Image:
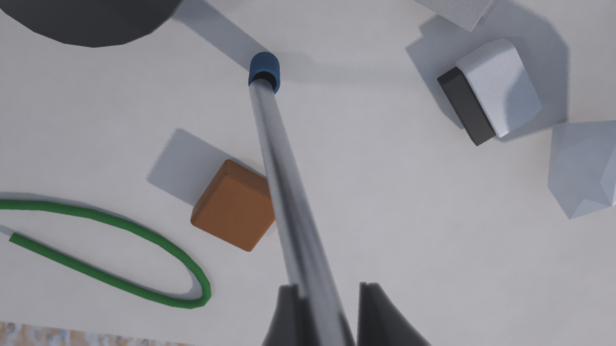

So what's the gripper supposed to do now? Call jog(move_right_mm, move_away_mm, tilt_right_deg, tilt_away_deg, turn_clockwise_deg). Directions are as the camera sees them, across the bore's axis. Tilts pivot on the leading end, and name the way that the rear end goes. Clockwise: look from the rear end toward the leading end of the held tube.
jog(1.2, -2.4, -7, -1, 0)
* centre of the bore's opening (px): (264, 83)
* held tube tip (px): (260, 90)
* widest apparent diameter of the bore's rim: 25 px
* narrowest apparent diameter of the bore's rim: 24 px
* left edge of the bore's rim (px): (251, 82)
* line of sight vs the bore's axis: 19 degrees
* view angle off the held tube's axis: 21 degrees
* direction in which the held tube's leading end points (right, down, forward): [-0.18, -0.50, 0.85]
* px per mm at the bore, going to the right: 2.9
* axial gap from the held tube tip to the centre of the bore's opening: 0.6 mm
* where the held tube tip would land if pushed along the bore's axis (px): (260, 89)
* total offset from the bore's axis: 2.7 mm
